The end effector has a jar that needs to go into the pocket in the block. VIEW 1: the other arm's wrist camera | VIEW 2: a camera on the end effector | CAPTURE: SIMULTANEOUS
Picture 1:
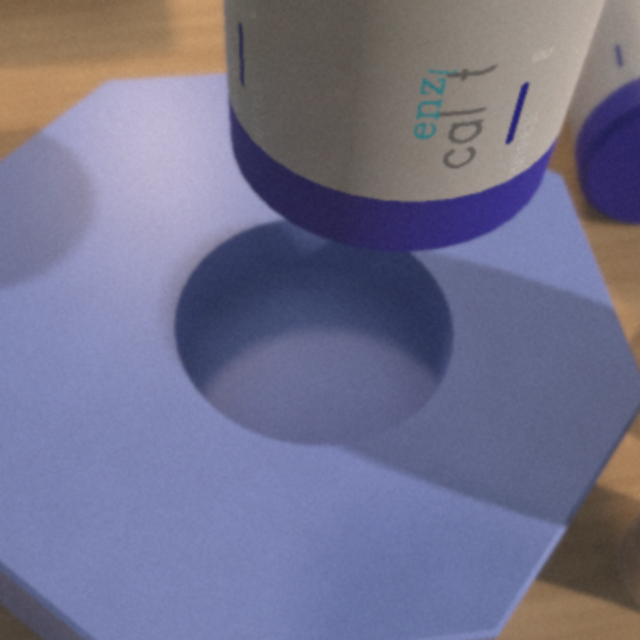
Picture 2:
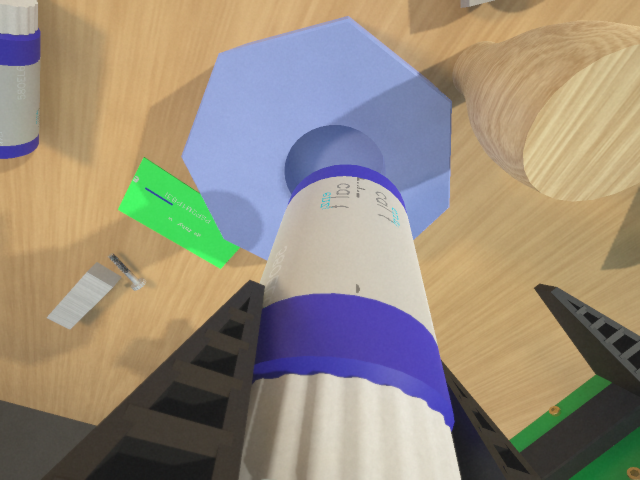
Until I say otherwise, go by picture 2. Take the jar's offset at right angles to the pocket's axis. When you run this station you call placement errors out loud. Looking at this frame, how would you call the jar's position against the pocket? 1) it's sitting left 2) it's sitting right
2

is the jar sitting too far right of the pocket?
yes

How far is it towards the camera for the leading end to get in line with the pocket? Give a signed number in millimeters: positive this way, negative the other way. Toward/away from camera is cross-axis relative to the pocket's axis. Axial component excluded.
-5.0

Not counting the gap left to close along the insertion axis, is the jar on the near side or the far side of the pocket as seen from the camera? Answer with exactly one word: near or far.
near

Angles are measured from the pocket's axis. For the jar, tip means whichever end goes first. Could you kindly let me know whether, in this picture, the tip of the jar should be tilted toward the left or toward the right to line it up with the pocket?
The tip should be tilted toward the left.

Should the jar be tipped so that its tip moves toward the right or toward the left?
Its tip should move toward the left.
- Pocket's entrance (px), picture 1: [314, 322]
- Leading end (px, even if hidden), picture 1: [387, 143]
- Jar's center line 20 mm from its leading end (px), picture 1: [406, 8]
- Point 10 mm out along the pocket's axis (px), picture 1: [318, 286]
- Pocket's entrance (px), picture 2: [334, 175]
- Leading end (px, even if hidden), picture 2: [345, 216]
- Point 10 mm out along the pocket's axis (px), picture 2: [333, 185]
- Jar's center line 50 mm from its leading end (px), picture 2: [338, 337]
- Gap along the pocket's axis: 42.0 mm
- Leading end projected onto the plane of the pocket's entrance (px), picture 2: [346, 166]
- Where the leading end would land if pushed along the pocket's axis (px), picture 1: [356, 327]
